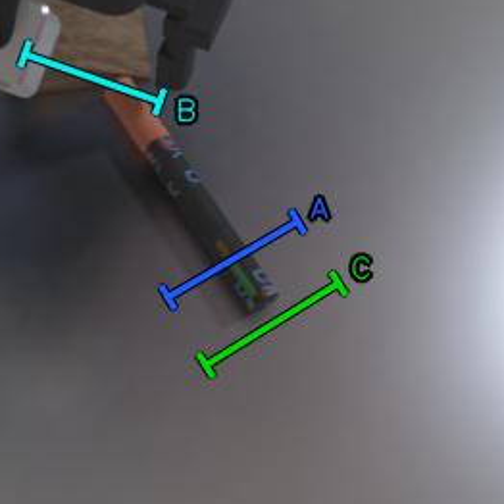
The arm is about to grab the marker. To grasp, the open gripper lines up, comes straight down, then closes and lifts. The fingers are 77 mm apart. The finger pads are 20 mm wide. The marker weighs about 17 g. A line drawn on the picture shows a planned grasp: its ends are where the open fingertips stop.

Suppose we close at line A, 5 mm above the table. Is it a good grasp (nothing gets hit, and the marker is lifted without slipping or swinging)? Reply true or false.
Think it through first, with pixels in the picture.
Open fingertips: (167, 297) and (297, 221)
Way in: clear.
The fingers overlap it by 11 mm from their tips.
Width at the pads: 15 mm
Once gripped, the pads press on it head-on.
Weight: about 17 g
Center of mass: (187, 190), 42 mm horizontally from the middle of where it's gripped
The pads can hold that.
Answer: true
